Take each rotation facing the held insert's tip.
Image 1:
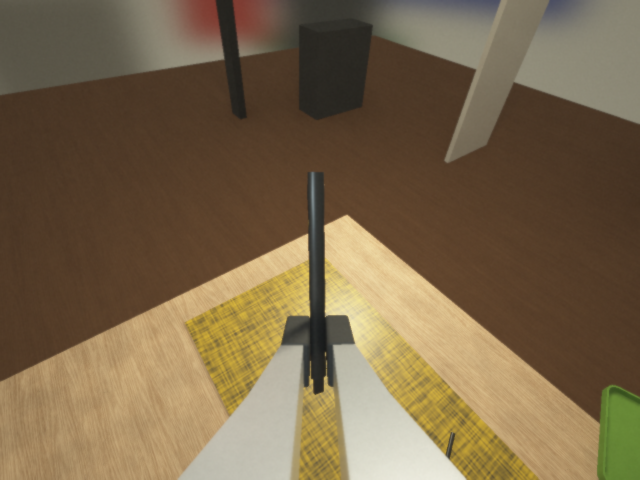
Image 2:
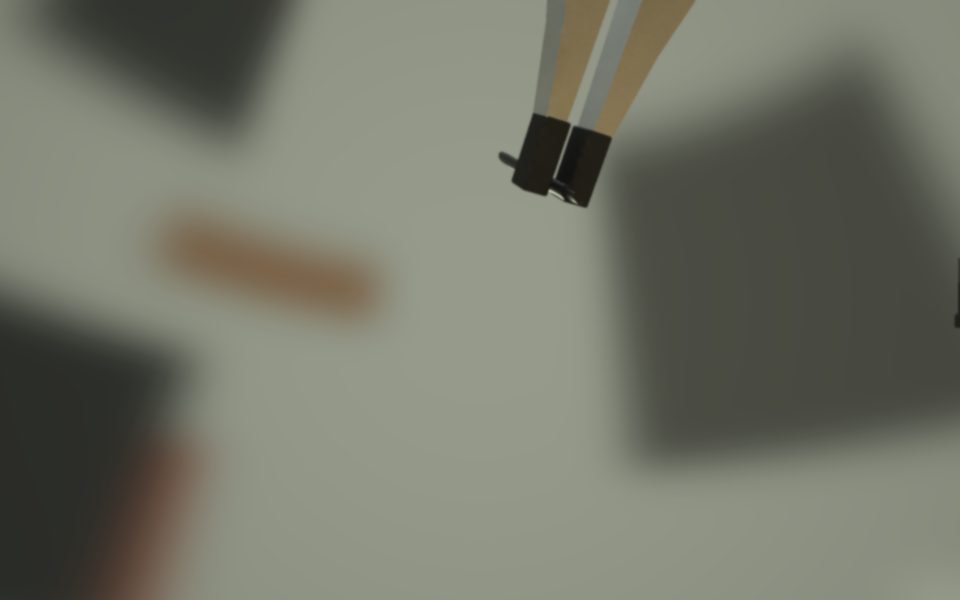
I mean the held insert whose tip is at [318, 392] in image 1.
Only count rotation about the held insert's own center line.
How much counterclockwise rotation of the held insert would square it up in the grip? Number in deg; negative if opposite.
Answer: 30
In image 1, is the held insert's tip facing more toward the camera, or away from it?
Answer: away
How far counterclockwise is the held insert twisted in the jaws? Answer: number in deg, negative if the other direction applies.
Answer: -30
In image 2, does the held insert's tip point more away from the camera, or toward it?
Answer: toward
